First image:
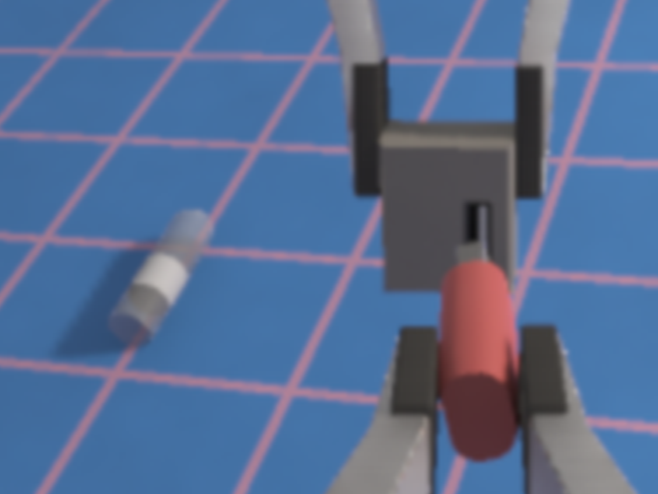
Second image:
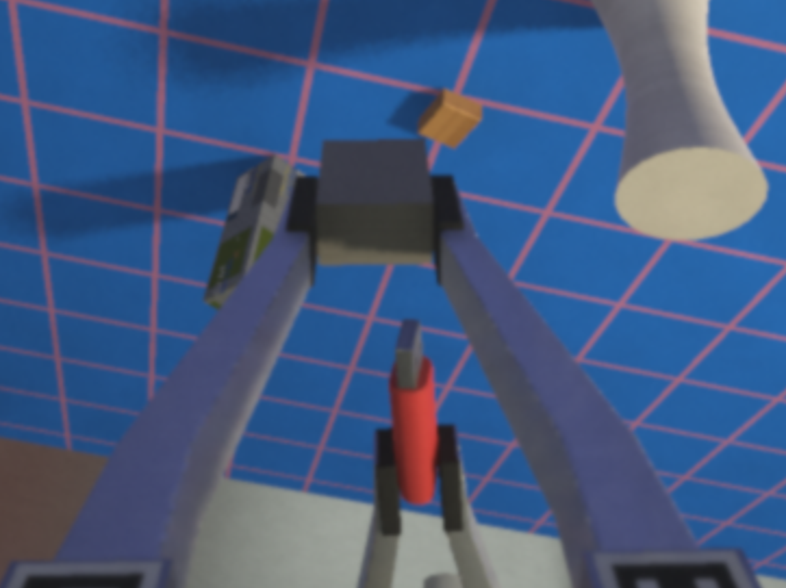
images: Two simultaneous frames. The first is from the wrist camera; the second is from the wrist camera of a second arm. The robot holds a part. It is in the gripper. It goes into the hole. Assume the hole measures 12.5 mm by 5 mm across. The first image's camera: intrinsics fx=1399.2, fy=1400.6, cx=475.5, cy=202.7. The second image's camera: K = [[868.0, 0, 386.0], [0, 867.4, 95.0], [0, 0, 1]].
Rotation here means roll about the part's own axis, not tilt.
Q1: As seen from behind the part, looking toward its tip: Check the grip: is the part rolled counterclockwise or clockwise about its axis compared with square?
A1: Counterclockwise
